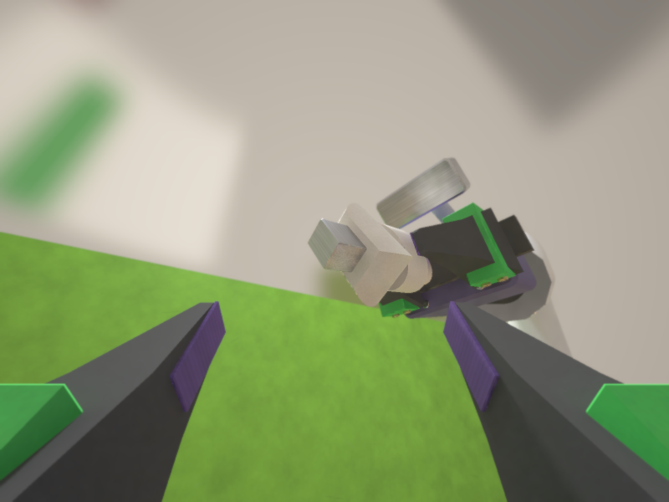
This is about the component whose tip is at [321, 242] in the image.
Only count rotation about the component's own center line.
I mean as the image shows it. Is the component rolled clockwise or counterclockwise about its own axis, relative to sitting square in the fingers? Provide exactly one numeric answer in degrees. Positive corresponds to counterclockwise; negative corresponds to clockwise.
27
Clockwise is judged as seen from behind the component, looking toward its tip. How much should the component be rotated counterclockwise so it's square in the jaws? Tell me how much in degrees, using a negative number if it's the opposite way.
27
